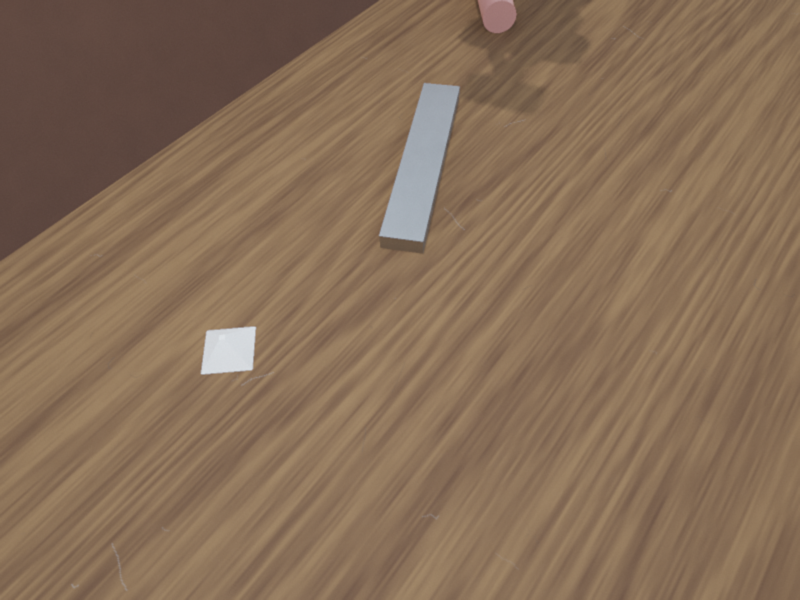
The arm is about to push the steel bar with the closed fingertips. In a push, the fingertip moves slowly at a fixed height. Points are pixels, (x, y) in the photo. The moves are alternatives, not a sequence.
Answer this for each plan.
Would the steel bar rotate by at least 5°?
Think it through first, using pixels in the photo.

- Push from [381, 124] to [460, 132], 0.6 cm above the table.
Center of mass: [423, 159]
Looking along the push, its line passes 3.4 cm left of the center of mass.
Pushing on the left turns it clockwise.
Answer: Yes

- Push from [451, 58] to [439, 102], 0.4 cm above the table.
Center of mass: [423, 159]
The line of the push goes through the center of mass.
That leaves almost no lever to turn it.
Answer: No

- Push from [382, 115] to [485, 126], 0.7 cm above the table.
Center of mass: [423, 159]
Looking along the push, its line passes 4.3 cm left of the center of mass.
Pushing on the left turns it clockwise.
Answer: Yes
